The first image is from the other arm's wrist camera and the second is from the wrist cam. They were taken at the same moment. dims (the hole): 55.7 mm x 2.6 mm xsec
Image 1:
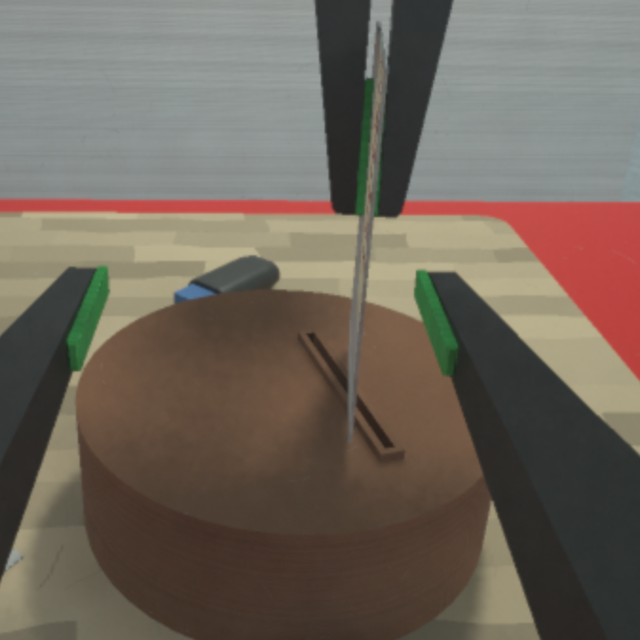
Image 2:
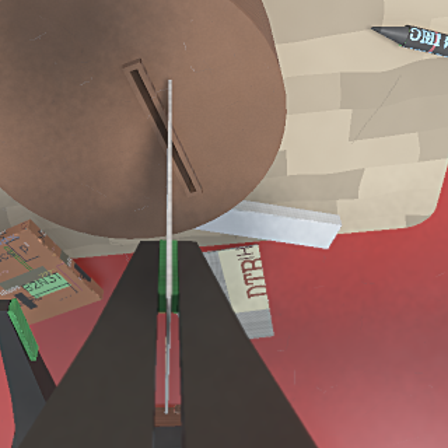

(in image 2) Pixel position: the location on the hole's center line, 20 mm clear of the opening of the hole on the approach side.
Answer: (165, 174)

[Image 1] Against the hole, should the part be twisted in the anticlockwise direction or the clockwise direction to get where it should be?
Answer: anticlockwise

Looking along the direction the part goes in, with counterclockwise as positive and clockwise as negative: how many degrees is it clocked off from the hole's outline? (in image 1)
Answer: -23°

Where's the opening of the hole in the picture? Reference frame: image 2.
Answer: (166, 136)

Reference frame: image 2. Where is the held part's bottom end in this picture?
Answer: (168, 148)

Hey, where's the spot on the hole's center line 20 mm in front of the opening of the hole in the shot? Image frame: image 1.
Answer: (351, 317)

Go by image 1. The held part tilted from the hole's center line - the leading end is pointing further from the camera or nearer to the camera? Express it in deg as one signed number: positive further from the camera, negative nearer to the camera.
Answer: 0

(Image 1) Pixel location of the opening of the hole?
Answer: (345, 384)

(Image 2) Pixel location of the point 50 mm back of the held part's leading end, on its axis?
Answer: (168, 255)

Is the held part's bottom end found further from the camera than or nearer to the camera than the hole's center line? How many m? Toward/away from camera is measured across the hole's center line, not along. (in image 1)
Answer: Nearer, 0.0026 m

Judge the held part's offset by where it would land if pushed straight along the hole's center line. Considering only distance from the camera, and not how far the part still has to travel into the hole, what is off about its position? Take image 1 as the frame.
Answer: It is too close to the camera

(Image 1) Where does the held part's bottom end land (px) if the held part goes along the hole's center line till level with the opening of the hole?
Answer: (349, 390)

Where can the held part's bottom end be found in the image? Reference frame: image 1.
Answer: (350, 379)

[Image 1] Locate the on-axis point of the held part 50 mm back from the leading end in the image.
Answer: (367, 198)

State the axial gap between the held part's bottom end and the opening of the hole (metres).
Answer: 0.0031 m

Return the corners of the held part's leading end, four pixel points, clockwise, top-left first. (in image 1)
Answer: (349, 331), (352, 331), (351, 439), (347, 439)

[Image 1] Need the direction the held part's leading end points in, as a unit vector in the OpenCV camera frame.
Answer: [-0.03, 0.90, 0.44]

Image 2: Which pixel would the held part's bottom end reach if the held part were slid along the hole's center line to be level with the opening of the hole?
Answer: (168, 142)
